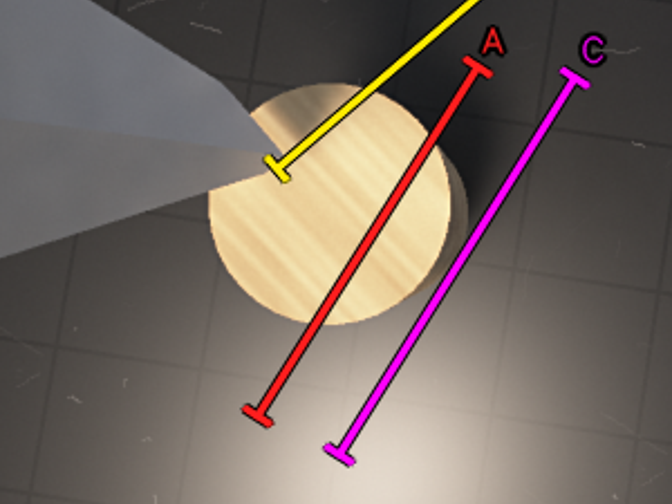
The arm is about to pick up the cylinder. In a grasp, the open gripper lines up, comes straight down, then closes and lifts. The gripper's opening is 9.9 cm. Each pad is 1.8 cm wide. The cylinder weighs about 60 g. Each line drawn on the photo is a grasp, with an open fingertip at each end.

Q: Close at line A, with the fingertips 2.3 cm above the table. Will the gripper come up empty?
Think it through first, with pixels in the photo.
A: Open fingertips: (257, 416) and (477, 66)
Way in: clear.
The fingers overlap it by 3.5 cm from their tips.
Width at the pads: 4.7 cm
Once gripped, the pads press on it head-on.
Weight: about 60 g
Center of mass: (359, 209), 0.5 cm horizontally from the middle of where it's gripped
The pads can hold that.
Answer: No
